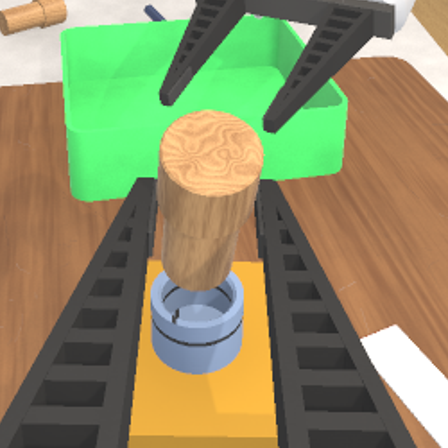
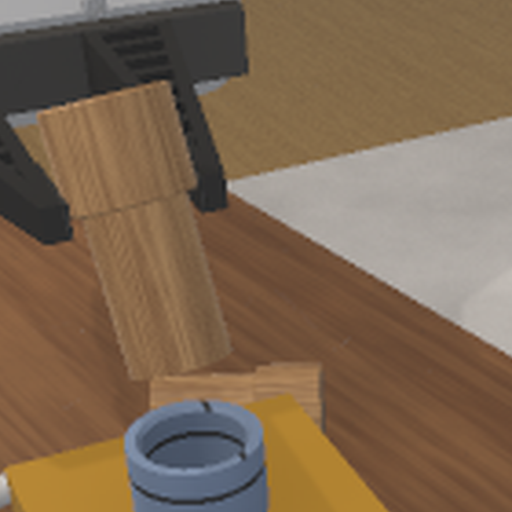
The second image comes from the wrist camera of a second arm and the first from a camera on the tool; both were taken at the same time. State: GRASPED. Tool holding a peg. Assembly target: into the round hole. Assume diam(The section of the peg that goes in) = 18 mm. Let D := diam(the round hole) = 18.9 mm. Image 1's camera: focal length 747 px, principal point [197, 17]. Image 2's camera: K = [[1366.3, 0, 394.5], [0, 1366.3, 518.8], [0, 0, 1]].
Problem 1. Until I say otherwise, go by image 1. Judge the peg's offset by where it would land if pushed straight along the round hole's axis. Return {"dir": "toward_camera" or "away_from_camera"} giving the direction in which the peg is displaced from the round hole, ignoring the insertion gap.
{"dir": "toward_camera"}
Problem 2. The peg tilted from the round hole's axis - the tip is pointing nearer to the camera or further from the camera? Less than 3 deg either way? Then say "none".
Further
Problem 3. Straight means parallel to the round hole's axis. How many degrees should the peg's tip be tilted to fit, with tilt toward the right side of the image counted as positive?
4°
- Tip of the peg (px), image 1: [196, 257]
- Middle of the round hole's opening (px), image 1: [197, 292]
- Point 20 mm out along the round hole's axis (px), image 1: [197, 230]
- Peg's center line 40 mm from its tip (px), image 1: [209, 164]
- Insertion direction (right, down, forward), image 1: [-0.01, 0.92, 0.39]
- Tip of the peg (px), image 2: [181, 363]
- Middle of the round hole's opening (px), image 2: [193, 436]
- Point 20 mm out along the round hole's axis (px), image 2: [181, 336]
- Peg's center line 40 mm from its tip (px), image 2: [111, 130]
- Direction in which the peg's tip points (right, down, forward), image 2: [0.23, 0.92, 0.32]
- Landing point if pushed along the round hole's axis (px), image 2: [189, 429]
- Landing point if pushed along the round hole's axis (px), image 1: [196, 299]
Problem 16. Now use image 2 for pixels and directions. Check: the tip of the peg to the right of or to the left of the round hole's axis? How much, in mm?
Left, 0.5 mm
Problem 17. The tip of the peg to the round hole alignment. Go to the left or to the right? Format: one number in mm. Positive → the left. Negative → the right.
-0.5
